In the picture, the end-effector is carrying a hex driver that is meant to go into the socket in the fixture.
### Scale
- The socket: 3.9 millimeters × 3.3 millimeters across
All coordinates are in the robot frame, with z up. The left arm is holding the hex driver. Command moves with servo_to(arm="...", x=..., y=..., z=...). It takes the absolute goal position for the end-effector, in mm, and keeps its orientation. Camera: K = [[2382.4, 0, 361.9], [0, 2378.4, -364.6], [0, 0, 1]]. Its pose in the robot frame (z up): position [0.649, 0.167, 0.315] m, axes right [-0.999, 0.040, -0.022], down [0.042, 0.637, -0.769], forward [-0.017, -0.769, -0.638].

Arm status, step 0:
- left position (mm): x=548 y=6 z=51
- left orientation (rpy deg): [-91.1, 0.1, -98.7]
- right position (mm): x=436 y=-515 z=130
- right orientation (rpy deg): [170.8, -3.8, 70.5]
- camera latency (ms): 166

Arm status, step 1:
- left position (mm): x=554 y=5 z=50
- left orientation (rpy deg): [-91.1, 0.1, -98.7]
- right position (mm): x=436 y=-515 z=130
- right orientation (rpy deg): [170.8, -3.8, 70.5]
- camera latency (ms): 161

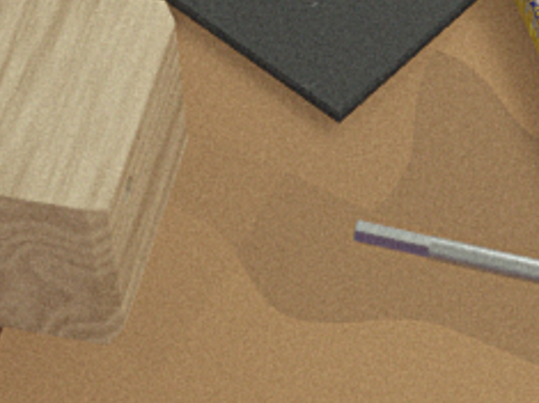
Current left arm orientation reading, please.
[-91.1, 0.1, -98.7]
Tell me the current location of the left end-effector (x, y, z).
x=554 y=5 z=50
